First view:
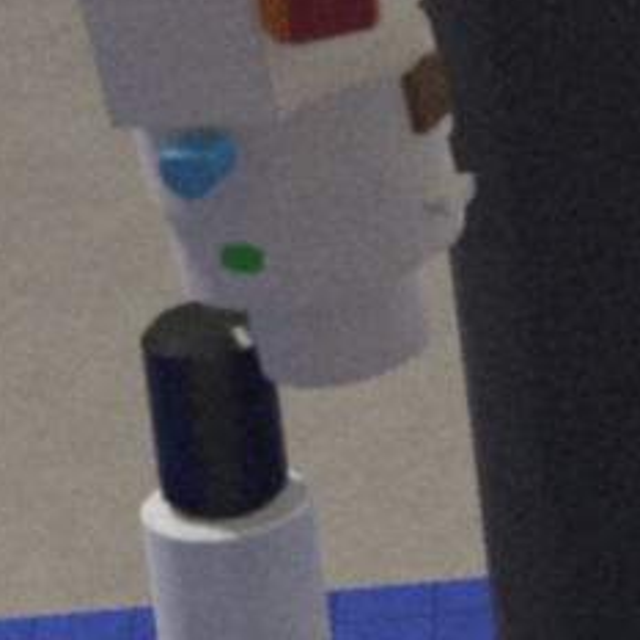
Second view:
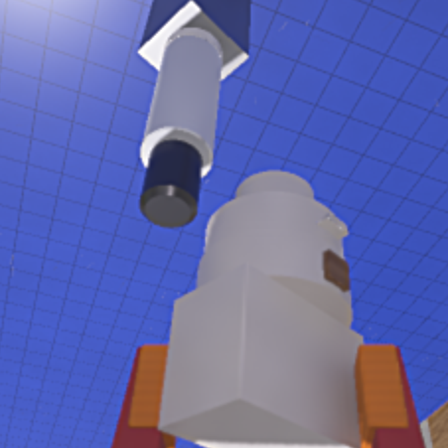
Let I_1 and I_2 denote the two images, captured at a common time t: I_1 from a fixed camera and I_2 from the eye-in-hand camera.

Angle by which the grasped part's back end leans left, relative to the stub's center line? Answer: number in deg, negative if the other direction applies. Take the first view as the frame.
7
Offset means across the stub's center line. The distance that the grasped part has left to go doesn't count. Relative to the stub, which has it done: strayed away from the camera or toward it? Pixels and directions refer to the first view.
toward
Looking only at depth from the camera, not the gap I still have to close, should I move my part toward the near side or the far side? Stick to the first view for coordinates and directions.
Toward the far side.
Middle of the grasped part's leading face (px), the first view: (348, 349)
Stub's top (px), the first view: (203, 317)
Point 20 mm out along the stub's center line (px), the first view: (185, 178)
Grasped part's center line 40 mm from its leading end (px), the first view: (276, 59)
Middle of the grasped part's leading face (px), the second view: (274, 197)
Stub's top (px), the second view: (167, 212)
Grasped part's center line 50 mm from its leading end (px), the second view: (272, 355)
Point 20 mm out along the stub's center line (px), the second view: (159, 261)
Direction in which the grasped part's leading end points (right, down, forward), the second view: [0.02, -0.80, 0.60]
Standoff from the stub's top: 4.2 mm
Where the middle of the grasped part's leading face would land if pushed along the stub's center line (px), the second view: (274, 188)
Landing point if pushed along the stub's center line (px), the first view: (352, 379)
